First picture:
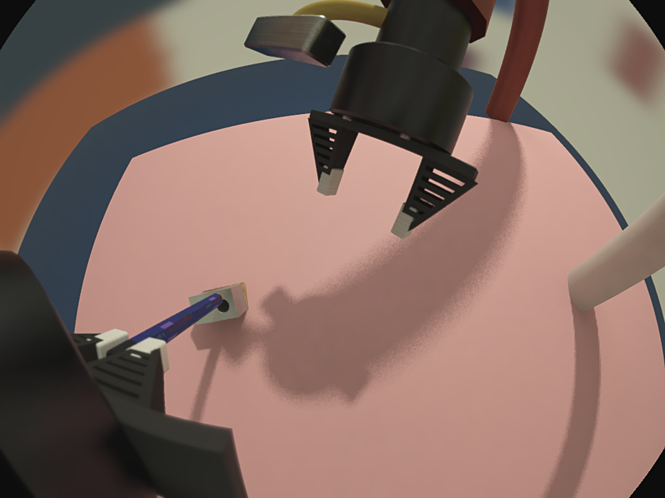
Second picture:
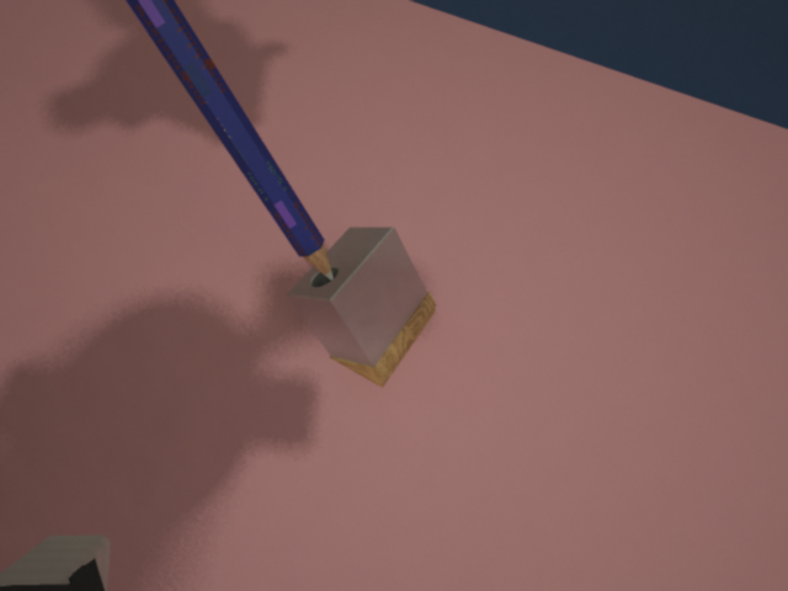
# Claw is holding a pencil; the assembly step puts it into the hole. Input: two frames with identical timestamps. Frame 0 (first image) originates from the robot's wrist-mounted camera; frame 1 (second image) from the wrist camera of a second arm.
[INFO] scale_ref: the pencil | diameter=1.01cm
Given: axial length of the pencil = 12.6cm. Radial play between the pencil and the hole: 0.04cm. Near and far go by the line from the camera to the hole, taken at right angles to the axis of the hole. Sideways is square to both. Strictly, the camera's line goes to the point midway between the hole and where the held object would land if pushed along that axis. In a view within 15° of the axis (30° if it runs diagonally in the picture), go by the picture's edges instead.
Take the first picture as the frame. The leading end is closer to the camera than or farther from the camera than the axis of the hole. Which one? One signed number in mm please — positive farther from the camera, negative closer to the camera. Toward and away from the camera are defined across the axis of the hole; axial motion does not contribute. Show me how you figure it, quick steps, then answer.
The first picture: leading end at (222, 296), hole at (222, 306)
The second picture: leading end at (332, 279), hole at (324, 276)
Let g be the gap along the axis, d the offset away from the first picture's camera, and s the offset downward in the first picture
s ≈ -6.9 mm
In the first picture it looks -4.1 mm out along the axis: 0.37 g + 0.93 d + 0.04 s = -4.1
In the second picture it looks -2.2 mm out along the axis: 0.89 g + 0.33 d + 0.32 s = -2.2
Solving: g = 1.8 mm, d = -4.8 mm
Answer: -4.8
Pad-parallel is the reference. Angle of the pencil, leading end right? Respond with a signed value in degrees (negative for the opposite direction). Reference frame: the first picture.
0
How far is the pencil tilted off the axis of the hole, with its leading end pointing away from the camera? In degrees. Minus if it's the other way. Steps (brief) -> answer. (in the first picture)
Leading end at (222, 296)
50 mm back along its center line: (197, 311)
If it were straight, that would be at (197, 308)
The difference has a component of 1.6 px farther from the camera
At about 1.4 px/mm, that's 1.6 / 1.4 = 1.1 mm
Its tail end leans asin(1.1 / 50) = 1° that way, so its leading end points closer to the camera
Answer: -1
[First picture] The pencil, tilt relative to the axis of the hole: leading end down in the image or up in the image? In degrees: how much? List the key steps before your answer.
Leading end at (222, 296)
50 mm back along its center line: (197, 311)
If it were straight, that would be at (197, 308)
The difference has a component of 2.9 px down in the image
At about 1.69 px/mm, that's 2.9 / 1.69 = 1.7 mm
Its tail end leans asin(1.7 / 50) = 2° that way, so its leading end points up in the image
Answer: Up, 2 deg
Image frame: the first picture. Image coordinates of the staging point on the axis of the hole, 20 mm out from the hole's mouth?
(214, 311)
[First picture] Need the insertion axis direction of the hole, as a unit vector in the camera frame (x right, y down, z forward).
[-0.13, 0.04, 0.99]
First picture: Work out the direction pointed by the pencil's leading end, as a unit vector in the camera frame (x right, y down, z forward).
[-0.12, 0.00, 0.99]
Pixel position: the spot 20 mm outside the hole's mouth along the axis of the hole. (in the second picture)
(295, 231)
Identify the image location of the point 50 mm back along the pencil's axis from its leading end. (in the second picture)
(247, 148)
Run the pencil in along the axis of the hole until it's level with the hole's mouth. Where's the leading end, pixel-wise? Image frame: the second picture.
(334, 283)
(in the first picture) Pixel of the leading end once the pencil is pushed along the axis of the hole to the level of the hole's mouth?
(223, 295)
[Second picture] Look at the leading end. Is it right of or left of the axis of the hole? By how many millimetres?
Right, 1.7 mm
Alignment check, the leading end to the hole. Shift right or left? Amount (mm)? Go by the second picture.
Left, 1.7 mm
